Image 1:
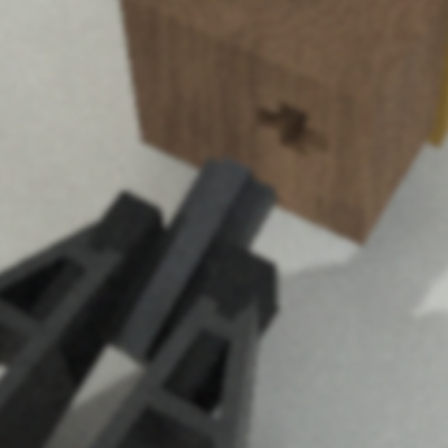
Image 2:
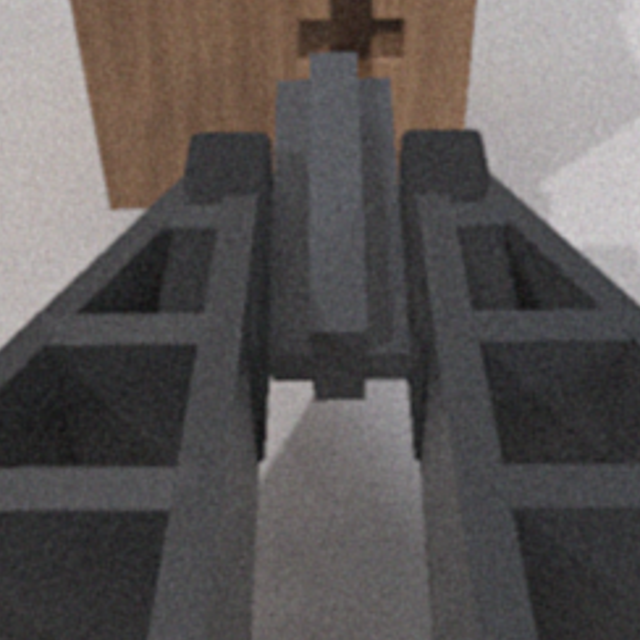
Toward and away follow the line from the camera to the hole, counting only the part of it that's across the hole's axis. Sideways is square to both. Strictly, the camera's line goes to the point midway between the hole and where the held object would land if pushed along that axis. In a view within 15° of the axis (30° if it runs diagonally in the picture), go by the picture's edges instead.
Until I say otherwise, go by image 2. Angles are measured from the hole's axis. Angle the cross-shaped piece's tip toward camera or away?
away
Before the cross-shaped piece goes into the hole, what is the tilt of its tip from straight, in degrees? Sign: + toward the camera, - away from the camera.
+12°
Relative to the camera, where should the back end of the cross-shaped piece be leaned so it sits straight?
Toward the camera
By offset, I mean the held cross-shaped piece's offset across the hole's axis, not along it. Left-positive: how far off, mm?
2.5 mm
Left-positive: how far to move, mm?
-2.5 mm
